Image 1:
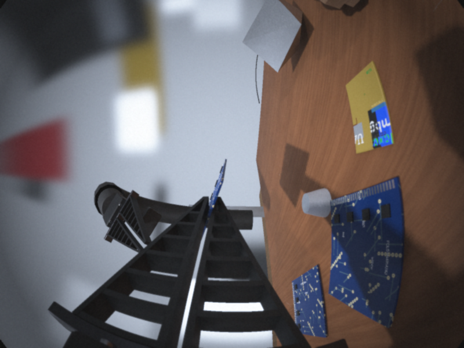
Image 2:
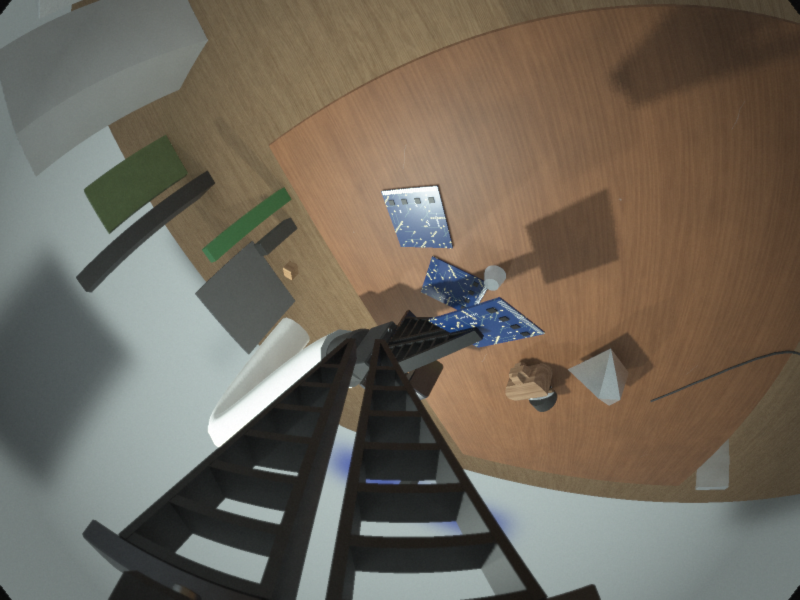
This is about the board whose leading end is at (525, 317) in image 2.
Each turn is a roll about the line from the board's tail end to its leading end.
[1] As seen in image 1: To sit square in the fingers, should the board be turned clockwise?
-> No
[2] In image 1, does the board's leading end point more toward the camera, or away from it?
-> Away
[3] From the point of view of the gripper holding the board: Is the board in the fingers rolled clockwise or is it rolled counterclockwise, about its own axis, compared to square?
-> Clockwise
